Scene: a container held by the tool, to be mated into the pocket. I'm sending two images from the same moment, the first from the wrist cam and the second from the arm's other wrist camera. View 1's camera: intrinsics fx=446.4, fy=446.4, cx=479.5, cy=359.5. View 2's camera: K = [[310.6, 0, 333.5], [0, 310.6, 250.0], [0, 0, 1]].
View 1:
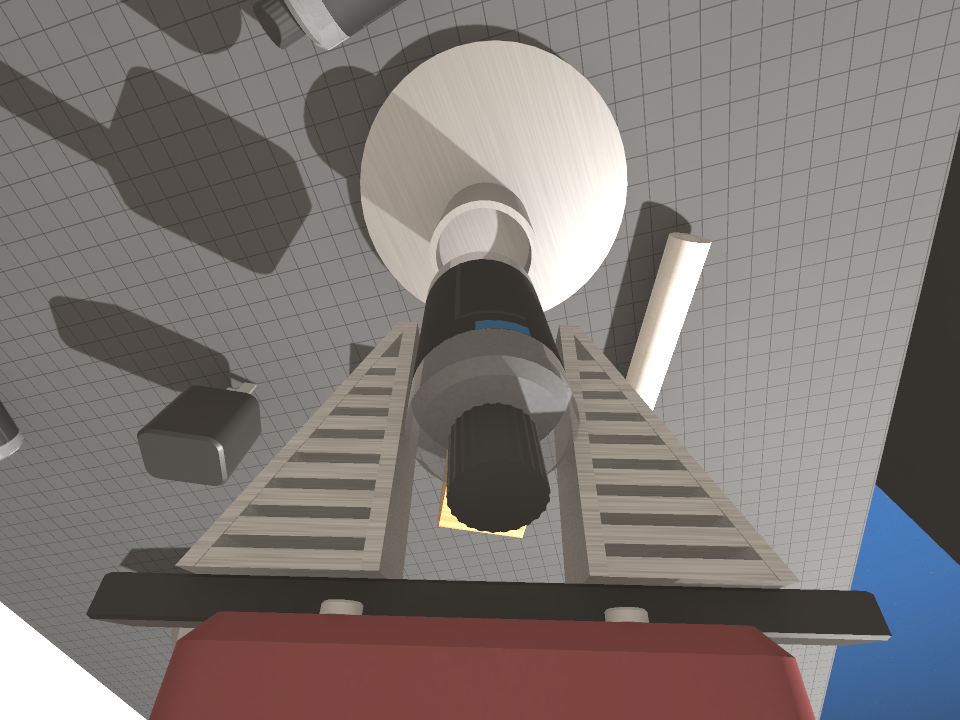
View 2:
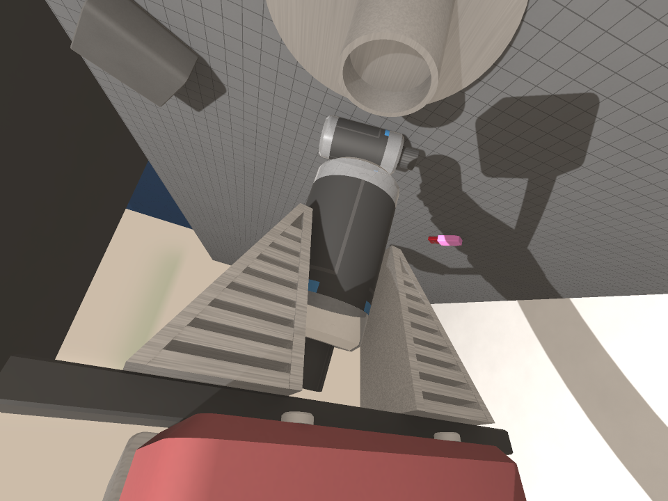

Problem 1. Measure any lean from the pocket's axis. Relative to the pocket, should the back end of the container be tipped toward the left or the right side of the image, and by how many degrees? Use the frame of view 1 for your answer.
Toward the left side, 3 degrees
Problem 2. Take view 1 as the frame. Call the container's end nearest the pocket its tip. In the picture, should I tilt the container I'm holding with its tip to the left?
No
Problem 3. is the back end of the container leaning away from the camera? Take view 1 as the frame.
yes
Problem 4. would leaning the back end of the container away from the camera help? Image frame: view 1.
no
